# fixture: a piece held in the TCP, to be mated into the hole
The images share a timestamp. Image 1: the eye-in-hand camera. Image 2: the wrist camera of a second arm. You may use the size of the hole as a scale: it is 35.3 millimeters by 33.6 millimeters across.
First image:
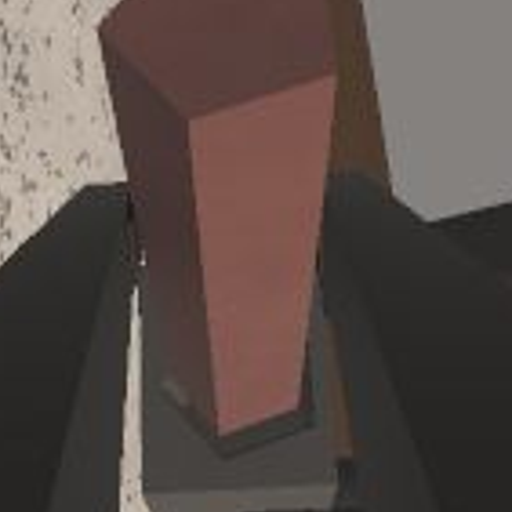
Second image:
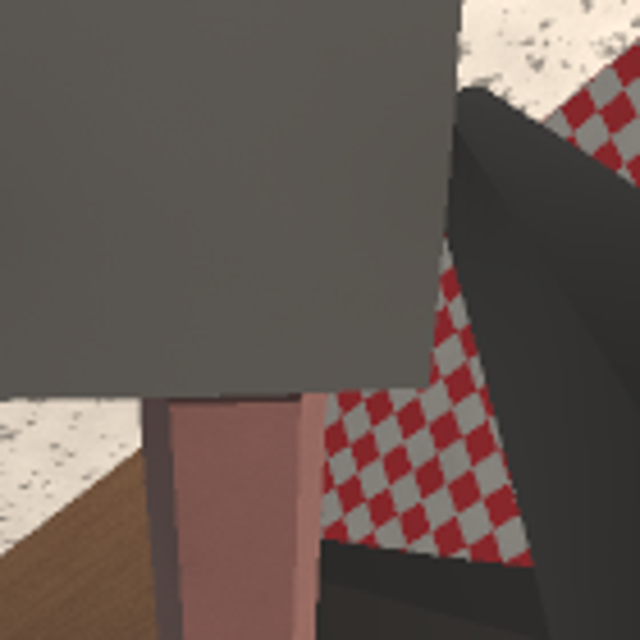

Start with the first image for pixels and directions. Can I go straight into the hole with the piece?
Yes. It's lined up and straight, so guide it straight in.
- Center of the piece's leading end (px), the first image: (238,371)
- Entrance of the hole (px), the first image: (243,383)
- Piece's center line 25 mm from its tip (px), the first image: (236,328)
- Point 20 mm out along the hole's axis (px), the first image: (243,352)
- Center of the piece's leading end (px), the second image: (232,347)
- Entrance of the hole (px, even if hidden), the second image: (230,305)
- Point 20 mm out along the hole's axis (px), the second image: (232,408)
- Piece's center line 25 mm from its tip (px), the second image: (234,466)
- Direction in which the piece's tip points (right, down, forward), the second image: [-0.02, -0.86, -0.51]
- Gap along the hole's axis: 8.7 mm
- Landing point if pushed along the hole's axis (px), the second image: (231,300)
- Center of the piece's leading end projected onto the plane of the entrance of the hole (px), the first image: (238,384)
